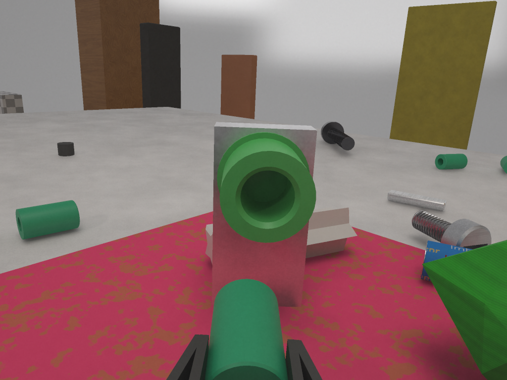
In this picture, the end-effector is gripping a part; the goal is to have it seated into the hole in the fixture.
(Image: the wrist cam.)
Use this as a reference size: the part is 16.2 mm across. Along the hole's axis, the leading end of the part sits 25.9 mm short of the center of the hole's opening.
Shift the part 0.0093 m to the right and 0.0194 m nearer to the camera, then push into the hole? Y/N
No. Tilt the part's tail end 2 degrees nearer to the camera, pivoting on its tip. Then make that move, and slide it straight in.
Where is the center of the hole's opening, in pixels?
(268, 198)
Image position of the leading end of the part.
(245, 306)
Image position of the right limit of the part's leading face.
(277, 303)
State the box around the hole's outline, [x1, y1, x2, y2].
[240, 171, 295, 224]
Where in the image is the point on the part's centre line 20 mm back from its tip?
(246, 366)
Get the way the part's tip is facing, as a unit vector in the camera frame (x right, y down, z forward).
[-0.02, -0.33, 0.94]
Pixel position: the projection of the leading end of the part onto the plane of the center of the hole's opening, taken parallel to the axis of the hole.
(244, 259)
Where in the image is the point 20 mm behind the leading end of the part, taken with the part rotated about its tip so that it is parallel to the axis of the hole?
(247, 363)
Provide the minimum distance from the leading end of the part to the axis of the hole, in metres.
0.0215 m
